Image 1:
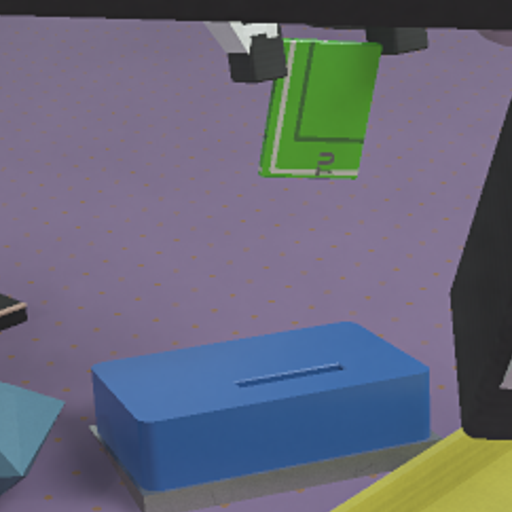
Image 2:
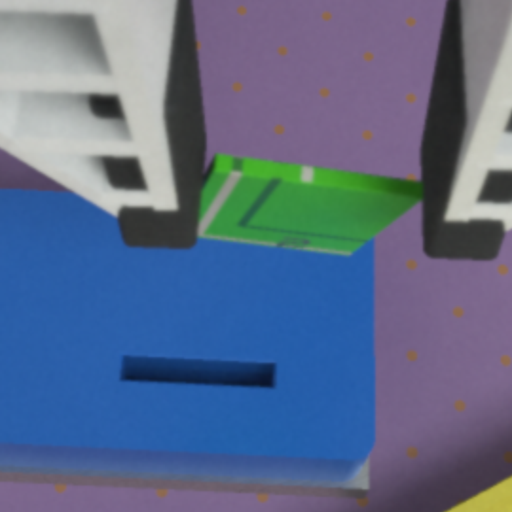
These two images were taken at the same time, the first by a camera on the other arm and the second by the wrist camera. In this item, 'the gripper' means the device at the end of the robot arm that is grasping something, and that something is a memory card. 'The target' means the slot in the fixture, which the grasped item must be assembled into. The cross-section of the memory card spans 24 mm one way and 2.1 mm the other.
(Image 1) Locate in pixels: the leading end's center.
(307,177)

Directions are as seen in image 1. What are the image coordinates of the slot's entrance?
(290,375)

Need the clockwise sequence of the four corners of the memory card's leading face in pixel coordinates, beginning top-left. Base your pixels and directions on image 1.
(257,174), (353,176), (356,179), (260,177)

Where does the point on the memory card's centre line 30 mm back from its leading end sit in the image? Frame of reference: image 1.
(330,50)

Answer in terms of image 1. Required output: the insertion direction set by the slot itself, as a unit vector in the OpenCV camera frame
[0.08, 0.96, 0.28]

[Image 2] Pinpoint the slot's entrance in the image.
(198,370)

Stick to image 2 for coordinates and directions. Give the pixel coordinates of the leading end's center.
(264,238)

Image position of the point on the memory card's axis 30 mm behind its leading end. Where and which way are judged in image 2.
(317,180)

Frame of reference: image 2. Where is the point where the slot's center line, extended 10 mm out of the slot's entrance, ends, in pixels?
(198,352)

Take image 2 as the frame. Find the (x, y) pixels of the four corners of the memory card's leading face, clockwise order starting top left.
(178,220), (349,241), (348,256), (177,235)

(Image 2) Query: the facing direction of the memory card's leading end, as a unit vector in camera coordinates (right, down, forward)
[-0.21, 0.28, 0.94]

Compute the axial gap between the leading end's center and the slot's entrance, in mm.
45.5 mm

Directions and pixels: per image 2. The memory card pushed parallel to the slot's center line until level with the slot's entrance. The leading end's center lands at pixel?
(250,345)

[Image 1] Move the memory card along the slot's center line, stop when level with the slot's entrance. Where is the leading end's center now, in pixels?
(316,363)

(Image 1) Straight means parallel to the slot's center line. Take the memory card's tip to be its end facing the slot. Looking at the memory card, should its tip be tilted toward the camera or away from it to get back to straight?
toward

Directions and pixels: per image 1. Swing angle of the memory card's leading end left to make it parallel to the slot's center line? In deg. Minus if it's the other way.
-12

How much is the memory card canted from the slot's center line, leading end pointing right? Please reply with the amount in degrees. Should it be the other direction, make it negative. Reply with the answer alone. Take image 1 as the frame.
-12

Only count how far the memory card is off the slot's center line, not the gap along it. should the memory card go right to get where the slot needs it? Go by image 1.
no

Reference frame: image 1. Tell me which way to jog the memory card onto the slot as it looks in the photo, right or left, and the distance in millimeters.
Left, 6.3 millimeters

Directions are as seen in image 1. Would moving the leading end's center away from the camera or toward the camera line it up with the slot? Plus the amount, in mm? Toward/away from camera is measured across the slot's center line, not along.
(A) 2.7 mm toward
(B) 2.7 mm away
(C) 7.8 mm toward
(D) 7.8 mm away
C

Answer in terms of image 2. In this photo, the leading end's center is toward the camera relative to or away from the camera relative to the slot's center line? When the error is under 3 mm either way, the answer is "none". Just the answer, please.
away
